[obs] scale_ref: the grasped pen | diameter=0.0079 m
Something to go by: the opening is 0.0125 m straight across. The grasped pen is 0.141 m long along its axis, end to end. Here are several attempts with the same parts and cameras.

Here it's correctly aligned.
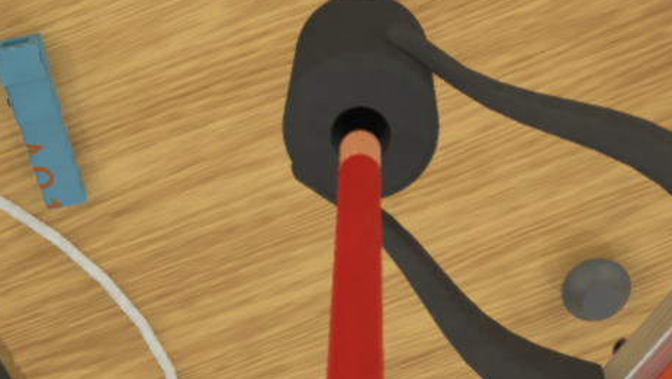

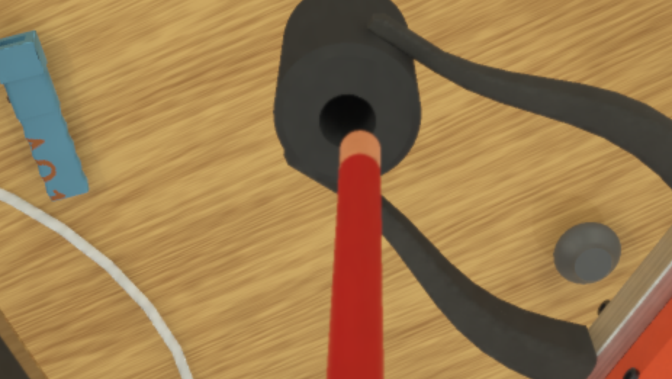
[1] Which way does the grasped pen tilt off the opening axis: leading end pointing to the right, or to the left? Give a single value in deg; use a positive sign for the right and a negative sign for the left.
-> 1
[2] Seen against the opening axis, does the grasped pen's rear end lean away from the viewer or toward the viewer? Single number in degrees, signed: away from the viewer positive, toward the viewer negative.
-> -1
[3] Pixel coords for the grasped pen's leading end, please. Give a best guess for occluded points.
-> (360, 148)
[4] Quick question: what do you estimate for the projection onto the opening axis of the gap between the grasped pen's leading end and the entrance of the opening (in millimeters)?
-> 25.2 mm

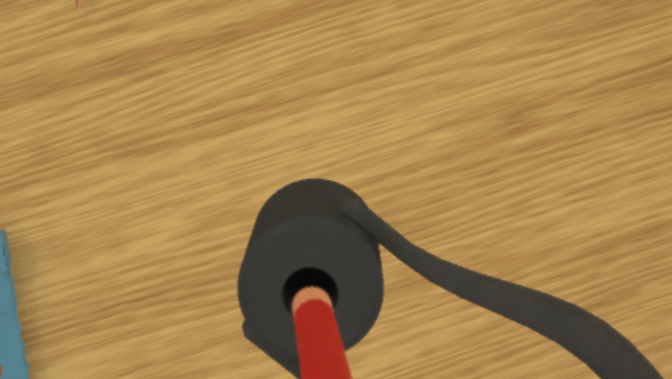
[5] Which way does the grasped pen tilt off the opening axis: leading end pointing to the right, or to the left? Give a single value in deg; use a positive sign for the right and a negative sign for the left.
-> -4
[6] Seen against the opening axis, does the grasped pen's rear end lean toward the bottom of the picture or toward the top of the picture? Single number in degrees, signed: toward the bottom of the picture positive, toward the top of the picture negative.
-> -4
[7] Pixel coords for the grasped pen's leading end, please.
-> (311, 305)
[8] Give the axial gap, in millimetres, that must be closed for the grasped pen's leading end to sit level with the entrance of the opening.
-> Hard to tell from nearly end-on: roughly 9 to 40 mm. A look from the side would settle it.

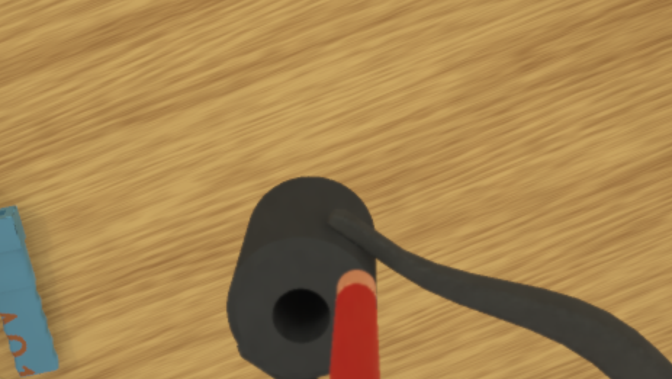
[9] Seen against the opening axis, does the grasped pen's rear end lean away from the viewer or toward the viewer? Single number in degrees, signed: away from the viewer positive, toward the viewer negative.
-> -7
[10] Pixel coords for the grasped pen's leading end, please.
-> (356, 288)
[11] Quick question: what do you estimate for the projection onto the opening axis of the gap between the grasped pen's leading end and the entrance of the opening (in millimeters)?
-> 9.0 mm

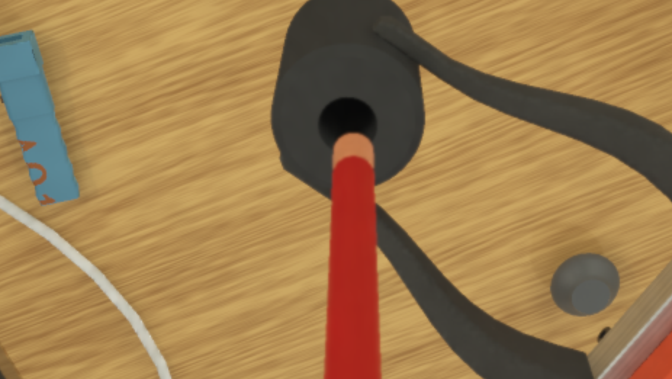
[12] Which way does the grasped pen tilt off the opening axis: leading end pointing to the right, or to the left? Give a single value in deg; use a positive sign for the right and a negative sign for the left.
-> 0
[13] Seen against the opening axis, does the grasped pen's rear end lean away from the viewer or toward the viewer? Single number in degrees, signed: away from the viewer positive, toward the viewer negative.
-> 0
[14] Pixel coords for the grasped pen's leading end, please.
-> (353, 150)
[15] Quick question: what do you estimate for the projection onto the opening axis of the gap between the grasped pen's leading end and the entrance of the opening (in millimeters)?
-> 13.3 mm

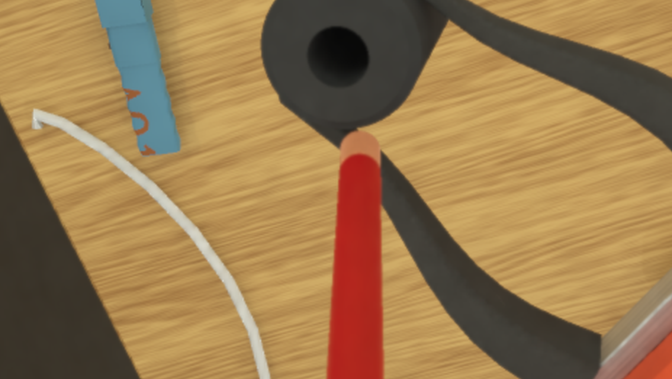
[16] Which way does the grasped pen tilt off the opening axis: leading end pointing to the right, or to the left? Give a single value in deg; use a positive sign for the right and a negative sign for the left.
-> -10
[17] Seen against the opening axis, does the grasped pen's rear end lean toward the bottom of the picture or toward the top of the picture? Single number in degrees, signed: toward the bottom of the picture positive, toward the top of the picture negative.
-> 1
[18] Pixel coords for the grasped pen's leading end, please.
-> (360, 148)
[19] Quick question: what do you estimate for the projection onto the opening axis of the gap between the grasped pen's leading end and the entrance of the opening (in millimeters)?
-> 1.8 mm

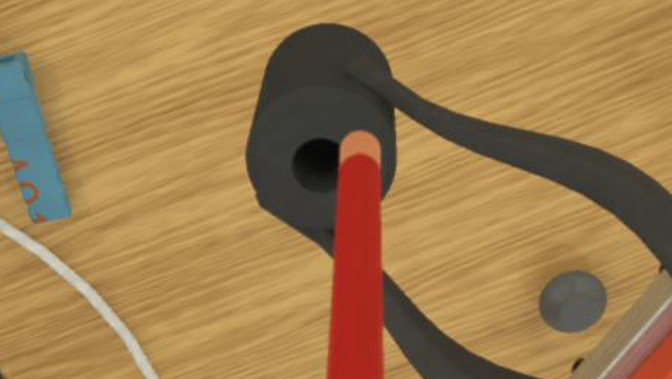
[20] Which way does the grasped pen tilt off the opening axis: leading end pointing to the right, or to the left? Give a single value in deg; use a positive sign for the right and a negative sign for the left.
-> 0
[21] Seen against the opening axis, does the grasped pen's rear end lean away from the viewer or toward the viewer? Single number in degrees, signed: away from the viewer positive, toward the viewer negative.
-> 0
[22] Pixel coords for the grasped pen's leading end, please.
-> (360, 148)
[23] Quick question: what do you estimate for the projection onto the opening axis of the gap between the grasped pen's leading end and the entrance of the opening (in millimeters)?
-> 15.4 mm

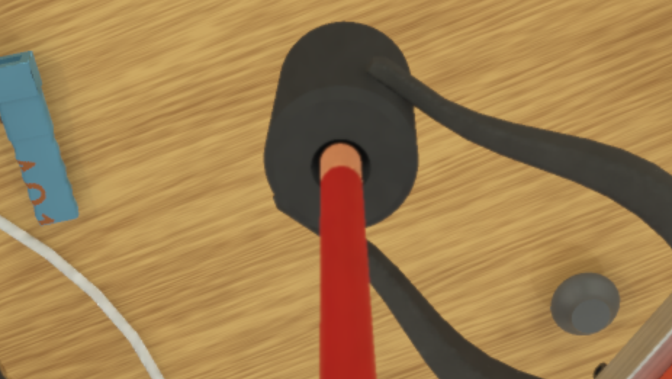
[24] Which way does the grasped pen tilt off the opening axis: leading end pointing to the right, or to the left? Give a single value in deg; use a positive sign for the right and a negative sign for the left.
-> -2
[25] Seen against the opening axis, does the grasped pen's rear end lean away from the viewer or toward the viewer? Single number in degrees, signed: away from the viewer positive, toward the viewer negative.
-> -1
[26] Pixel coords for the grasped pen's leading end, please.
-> (340, 161)
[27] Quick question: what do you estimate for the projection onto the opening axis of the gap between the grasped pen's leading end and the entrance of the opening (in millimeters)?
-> 9.0 mm
